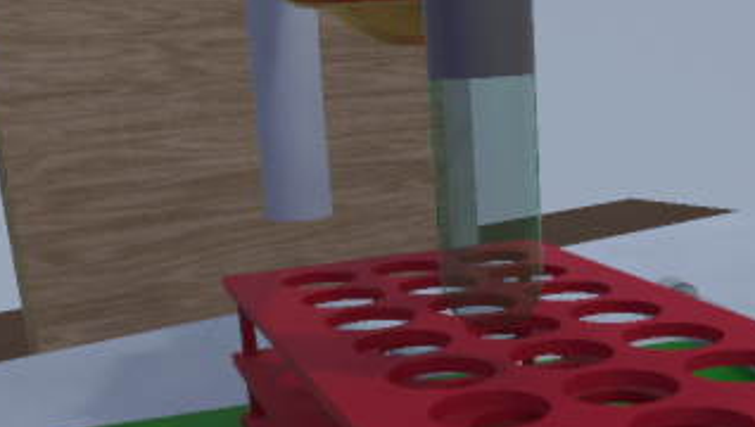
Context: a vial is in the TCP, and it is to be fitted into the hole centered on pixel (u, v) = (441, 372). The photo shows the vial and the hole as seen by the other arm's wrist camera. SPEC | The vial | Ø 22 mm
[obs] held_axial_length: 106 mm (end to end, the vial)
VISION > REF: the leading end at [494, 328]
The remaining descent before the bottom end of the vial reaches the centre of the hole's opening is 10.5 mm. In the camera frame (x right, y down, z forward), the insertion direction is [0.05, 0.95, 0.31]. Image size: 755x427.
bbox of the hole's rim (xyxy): [386, 357, 497, 389]
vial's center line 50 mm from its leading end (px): [482, 91]
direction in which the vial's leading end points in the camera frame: [0.05, 0.95, 0.31]
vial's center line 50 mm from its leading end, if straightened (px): [482, 91]
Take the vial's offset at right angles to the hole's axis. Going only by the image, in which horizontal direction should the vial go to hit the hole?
Leftward
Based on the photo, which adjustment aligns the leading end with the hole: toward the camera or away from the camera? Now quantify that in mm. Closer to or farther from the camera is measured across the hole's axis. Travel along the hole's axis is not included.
away, 4 mm
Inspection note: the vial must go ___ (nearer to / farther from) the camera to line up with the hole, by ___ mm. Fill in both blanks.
Farther from, 4 mm
